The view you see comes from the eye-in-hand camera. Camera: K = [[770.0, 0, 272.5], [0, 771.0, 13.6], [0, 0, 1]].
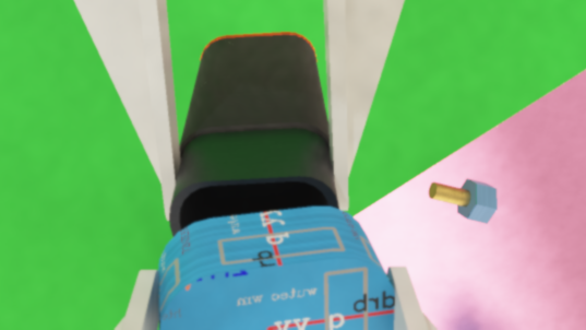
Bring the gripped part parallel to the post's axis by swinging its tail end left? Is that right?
yes
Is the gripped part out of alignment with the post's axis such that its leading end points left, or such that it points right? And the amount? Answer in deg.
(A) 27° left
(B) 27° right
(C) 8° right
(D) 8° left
D
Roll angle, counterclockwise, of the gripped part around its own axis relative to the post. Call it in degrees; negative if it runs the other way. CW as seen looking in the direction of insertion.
-1
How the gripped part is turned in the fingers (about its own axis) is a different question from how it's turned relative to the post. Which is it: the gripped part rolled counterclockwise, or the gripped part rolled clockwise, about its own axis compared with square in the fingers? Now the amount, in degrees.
counterclockwise, 1°
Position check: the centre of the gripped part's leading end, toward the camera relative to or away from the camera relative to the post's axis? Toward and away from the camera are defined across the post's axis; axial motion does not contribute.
away
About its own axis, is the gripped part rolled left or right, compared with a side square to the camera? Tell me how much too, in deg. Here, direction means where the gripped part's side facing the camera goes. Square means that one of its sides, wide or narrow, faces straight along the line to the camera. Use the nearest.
right, 10°
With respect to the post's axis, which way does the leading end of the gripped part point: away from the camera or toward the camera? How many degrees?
0°
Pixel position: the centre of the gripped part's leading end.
[265, 265]
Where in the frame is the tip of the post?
[254, 217]
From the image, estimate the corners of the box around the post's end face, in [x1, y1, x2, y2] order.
[169, 176, 339, 257]
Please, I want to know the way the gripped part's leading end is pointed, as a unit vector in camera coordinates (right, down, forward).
[-0.16, -0.27, 0.95]
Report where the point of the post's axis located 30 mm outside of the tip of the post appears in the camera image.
[252, 313]
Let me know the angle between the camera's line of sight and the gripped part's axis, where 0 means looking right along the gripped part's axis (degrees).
35°
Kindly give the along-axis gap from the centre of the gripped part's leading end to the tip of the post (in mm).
12.1 mm
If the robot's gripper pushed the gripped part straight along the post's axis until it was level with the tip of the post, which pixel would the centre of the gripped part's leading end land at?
[265, 230]
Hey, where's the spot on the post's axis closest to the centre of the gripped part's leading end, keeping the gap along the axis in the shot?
[253, 251]
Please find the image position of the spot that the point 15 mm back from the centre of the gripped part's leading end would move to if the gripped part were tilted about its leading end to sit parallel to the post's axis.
[265, 317]
